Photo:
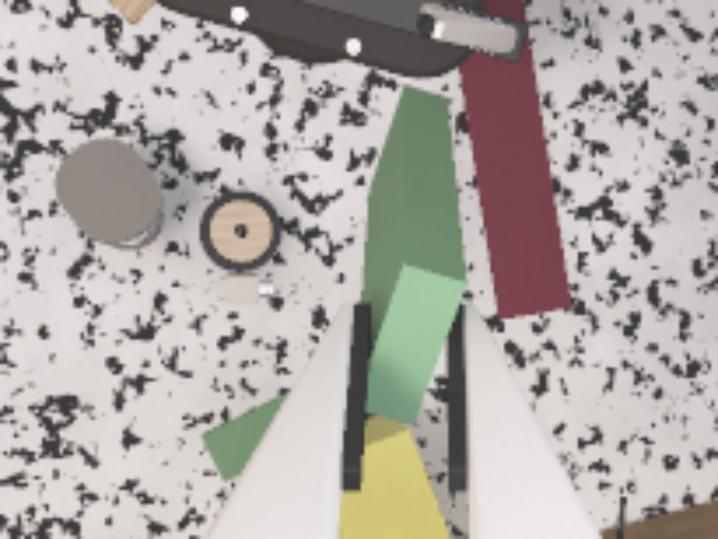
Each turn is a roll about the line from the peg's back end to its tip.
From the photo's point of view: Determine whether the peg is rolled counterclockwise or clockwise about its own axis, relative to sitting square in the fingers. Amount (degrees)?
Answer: 18 degrees clockwise
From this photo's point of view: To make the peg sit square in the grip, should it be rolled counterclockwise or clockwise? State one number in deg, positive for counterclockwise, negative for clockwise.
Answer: 18
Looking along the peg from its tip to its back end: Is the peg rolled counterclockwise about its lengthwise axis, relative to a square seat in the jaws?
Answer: Yes
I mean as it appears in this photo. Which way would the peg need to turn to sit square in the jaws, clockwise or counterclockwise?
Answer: Counterclockwise
